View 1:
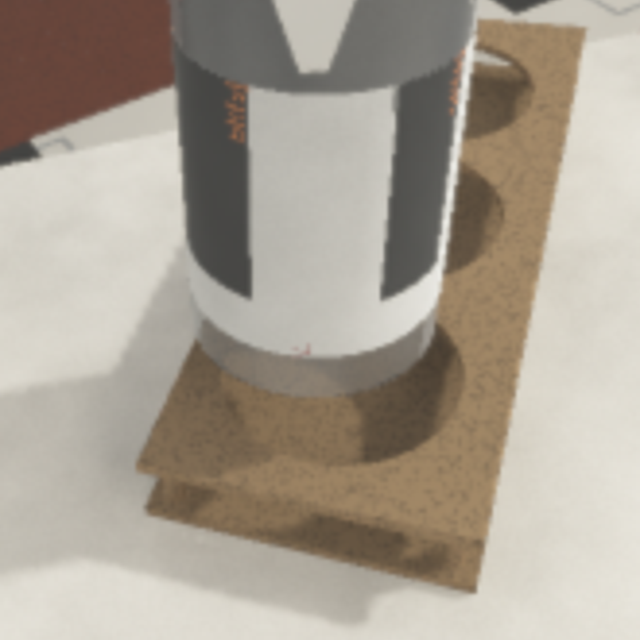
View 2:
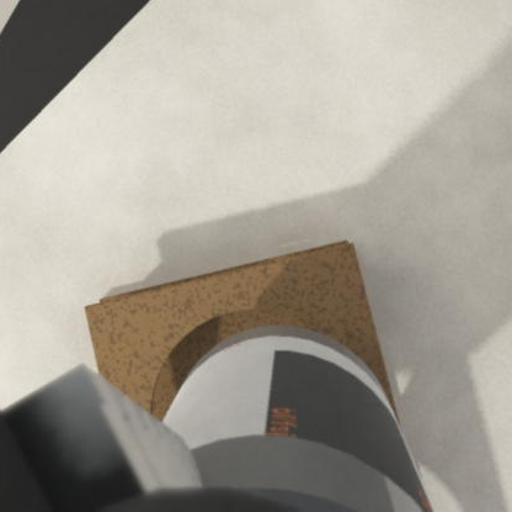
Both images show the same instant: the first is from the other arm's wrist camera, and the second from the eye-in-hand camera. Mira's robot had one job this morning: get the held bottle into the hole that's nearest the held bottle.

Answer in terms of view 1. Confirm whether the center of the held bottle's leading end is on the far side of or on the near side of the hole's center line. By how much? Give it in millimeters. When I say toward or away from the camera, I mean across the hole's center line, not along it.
3 mm to the far side
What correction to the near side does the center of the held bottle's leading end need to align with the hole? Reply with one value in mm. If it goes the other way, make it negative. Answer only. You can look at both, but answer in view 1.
3
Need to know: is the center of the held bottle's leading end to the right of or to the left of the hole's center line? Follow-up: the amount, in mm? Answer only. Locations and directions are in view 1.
6 mm left
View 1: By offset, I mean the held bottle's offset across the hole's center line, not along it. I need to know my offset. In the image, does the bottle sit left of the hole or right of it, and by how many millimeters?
Left of it, 6 mm
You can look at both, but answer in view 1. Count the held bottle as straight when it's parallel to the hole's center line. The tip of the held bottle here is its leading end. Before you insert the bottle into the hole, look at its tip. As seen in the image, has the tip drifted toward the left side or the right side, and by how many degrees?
The left side, 3 degrees
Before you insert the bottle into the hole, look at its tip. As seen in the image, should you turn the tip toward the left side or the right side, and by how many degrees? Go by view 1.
The right side, 3 degrees
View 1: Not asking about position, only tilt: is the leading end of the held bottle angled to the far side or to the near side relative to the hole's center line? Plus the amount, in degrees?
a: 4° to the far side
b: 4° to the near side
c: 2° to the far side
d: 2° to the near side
d
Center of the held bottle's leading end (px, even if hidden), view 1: (311, 316)
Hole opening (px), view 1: (339, 370)
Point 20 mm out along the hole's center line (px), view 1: (339, 305)
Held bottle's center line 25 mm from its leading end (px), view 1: (314, 224)
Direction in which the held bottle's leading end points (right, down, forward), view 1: [0.07, 0.72, 0.69]
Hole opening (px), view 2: (254, 417)
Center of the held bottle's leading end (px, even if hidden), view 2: (282, 435)
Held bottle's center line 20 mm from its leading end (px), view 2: (280, 472)
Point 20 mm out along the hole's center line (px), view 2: (251, 443)
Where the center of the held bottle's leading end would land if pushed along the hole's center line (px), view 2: (281, 418)
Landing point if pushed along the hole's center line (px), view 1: (313, 359)
